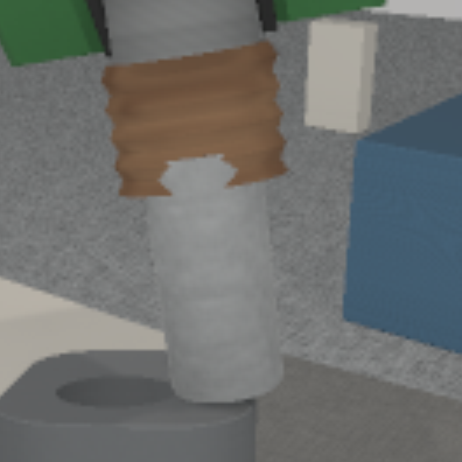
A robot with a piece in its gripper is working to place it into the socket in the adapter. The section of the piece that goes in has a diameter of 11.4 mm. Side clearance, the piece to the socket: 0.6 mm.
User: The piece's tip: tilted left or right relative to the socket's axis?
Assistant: Right
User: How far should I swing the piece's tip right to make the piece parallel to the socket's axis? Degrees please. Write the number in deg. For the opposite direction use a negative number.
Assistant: -8
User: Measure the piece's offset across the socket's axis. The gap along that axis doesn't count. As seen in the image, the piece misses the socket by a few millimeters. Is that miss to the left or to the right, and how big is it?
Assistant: To the right, 11.5 mm
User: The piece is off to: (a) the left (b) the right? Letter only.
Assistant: b
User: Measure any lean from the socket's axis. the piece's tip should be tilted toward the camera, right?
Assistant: yes
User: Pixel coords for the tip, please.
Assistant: [228, 383]
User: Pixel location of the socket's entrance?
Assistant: [116, 390]
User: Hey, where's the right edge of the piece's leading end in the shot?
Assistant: [281, 376]
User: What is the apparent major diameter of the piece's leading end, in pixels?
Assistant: 106
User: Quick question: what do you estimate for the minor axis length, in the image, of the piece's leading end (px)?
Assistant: 35
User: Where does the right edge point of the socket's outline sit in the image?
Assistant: [176, 390]
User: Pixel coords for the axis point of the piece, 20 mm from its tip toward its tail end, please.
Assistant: [203, 187]
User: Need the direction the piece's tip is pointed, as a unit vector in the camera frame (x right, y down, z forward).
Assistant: [0.15, 0.92, 0.36]
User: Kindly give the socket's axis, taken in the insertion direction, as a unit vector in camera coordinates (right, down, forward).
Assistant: [0.02, 0.96, 0.29]
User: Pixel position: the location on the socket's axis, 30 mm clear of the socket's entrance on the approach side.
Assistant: [109, 86]
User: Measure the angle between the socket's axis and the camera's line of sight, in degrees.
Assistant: 75
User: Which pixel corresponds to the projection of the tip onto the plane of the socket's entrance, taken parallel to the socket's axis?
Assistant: [227, 392]
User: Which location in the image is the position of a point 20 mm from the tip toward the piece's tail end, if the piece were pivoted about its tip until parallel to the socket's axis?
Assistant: [229, 182]
